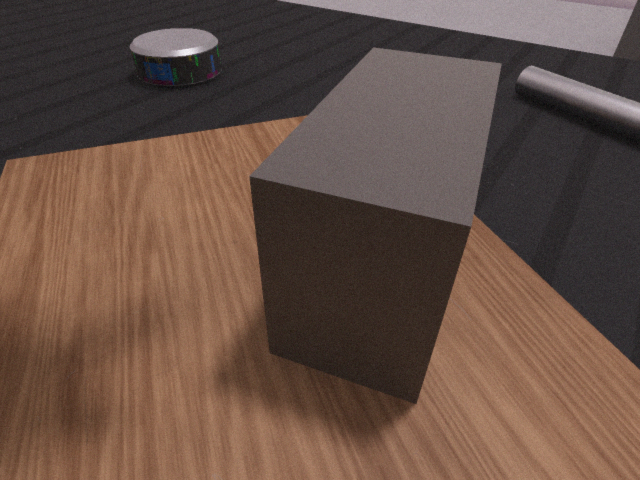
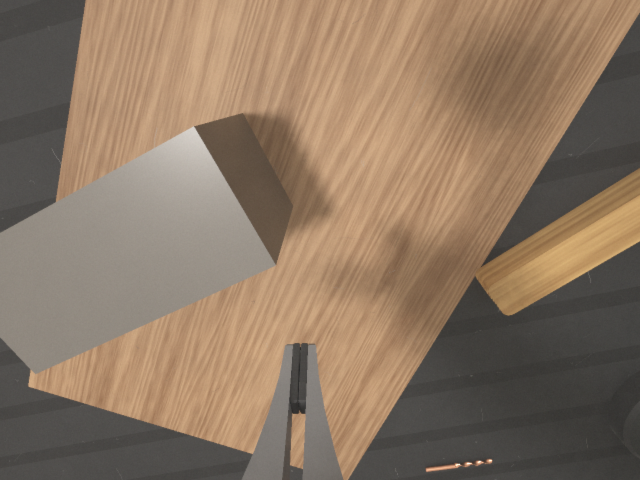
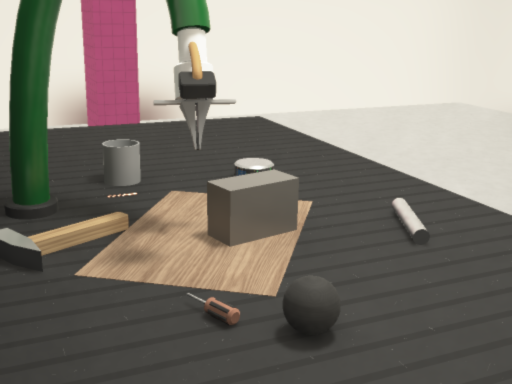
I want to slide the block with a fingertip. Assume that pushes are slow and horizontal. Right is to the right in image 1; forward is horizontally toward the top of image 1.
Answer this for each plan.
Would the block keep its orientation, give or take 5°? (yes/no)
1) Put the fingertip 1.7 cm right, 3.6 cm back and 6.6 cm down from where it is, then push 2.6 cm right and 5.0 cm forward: yes
